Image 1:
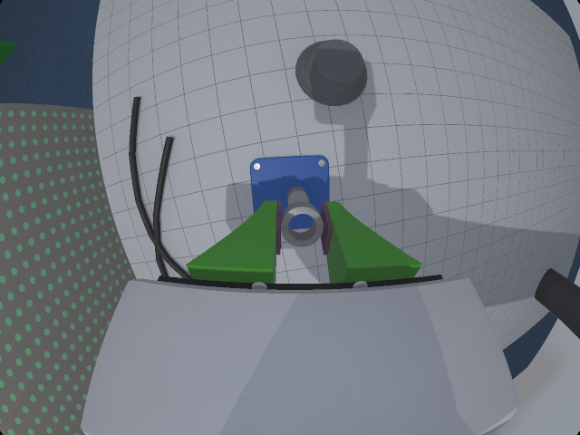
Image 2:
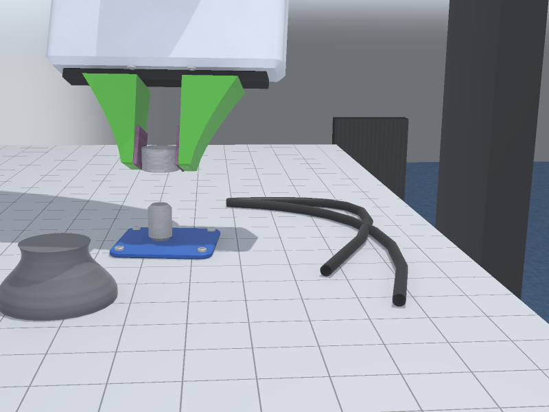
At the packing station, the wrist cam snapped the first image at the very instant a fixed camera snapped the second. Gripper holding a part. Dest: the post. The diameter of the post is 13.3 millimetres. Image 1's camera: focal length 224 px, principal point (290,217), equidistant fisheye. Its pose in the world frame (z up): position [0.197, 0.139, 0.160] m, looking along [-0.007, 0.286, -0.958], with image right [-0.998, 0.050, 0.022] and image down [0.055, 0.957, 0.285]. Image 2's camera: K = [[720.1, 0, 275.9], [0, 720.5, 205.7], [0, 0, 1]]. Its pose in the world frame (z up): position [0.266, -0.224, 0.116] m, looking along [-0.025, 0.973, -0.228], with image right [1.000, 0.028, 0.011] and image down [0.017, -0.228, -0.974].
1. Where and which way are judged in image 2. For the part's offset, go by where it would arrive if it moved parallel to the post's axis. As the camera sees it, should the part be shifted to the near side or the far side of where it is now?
the near side
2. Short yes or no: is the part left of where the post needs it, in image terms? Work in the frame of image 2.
No
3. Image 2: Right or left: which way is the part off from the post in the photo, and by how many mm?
Right, 1.4 mm
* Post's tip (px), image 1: (298,201)
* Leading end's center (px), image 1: (300,220)
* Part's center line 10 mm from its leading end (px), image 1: (301,226)
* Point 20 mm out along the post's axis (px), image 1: (300,209)
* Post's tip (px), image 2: (159,204)
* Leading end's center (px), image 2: (161,169)
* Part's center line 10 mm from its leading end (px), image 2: (160,151)
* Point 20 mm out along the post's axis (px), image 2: (158,169)
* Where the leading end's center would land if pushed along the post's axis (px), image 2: (162,201)
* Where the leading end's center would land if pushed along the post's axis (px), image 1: (298,211)
